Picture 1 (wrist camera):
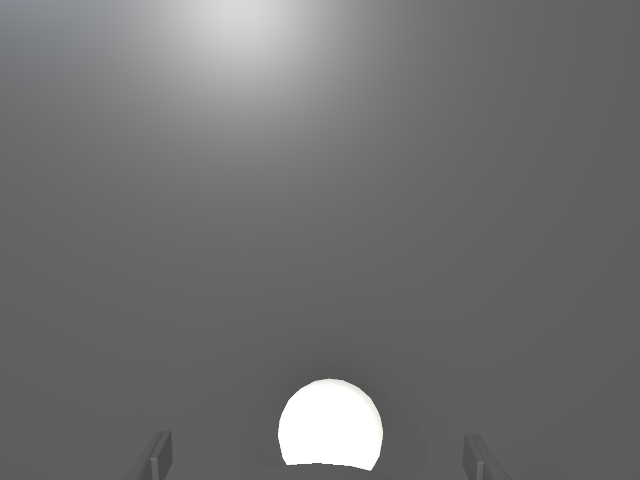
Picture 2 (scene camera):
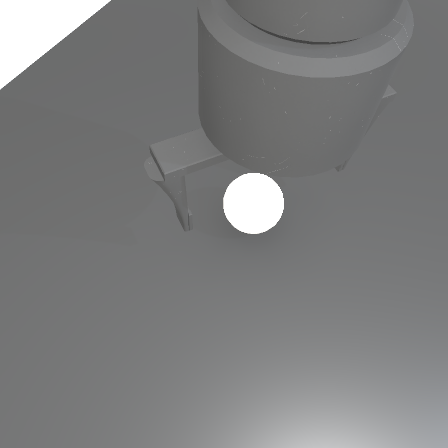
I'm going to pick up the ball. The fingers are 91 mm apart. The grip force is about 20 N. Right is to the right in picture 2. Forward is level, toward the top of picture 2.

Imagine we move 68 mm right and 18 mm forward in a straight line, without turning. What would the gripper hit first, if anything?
The ball
